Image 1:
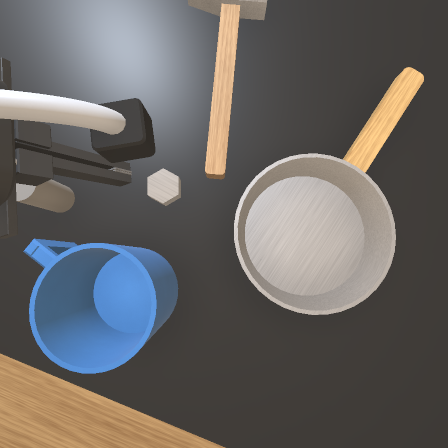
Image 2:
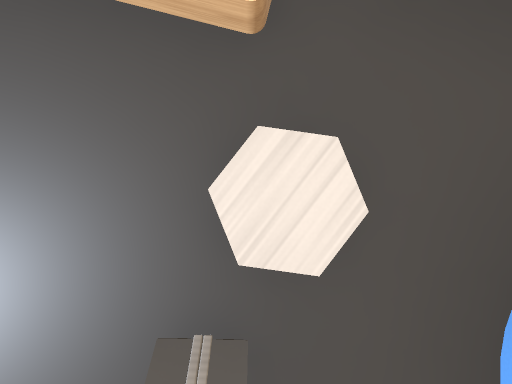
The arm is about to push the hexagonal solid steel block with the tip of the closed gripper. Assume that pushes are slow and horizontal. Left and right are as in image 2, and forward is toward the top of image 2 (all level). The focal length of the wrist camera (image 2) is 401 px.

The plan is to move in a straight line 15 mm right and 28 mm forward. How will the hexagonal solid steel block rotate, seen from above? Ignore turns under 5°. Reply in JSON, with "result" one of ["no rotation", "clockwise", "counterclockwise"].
{"result": "no rotation"}

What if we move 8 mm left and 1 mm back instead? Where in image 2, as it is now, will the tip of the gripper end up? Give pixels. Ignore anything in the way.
(172, 363)
